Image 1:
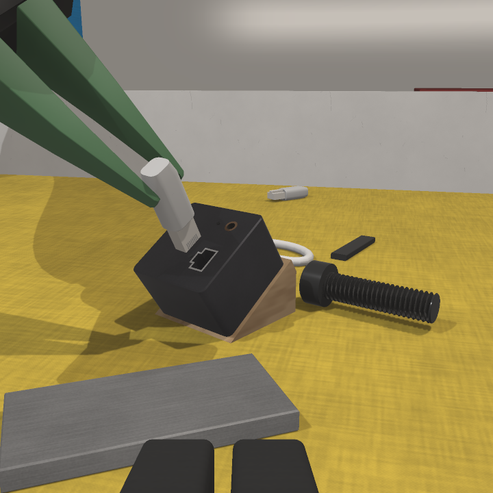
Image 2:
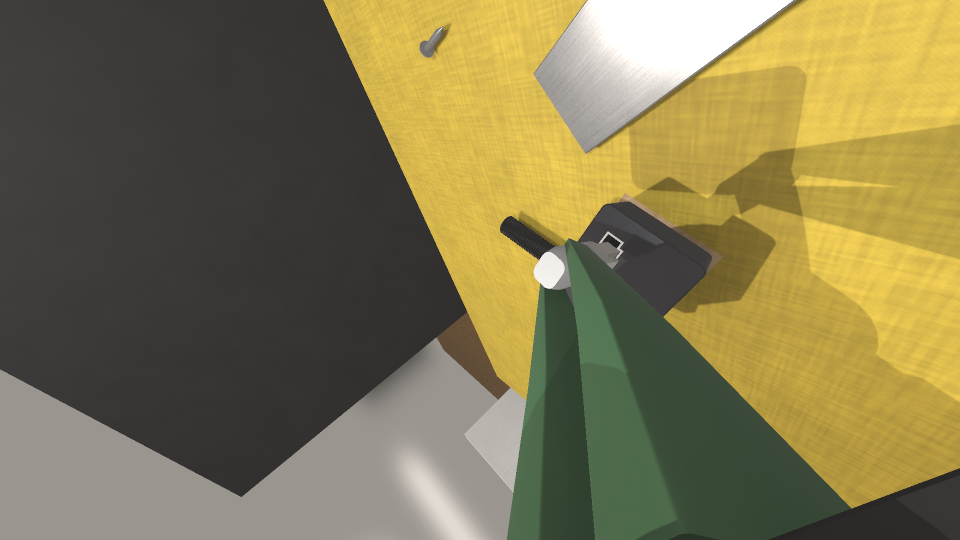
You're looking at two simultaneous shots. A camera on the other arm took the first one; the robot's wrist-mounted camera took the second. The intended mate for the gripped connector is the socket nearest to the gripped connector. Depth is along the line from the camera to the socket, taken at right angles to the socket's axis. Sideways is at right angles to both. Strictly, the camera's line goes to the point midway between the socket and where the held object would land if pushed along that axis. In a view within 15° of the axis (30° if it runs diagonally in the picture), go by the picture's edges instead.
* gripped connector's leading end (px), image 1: (188, 242)
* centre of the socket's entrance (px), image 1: (203, 259)
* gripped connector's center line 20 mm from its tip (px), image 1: (175, 212)
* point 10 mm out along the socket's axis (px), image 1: (195, 245)
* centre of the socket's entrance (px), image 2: (606, 248)
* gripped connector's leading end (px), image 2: (606, 256)
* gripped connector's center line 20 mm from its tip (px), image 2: (584, 261)
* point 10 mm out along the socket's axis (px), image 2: (599, 251)
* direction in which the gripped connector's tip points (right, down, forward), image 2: [0.70, -0.13, 0.71]
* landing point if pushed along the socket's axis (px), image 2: (613, 253)
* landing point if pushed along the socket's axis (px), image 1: (197, 258)
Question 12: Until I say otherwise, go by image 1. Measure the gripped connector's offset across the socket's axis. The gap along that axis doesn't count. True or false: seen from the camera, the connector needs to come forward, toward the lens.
True
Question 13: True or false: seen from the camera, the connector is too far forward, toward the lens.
False
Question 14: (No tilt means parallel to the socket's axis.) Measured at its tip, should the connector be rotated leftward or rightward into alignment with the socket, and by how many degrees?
Rightward, 5°
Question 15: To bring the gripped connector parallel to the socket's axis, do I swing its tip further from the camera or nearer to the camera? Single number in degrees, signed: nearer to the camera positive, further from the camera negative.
5
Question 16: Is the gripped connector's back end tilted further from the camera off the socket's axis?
no
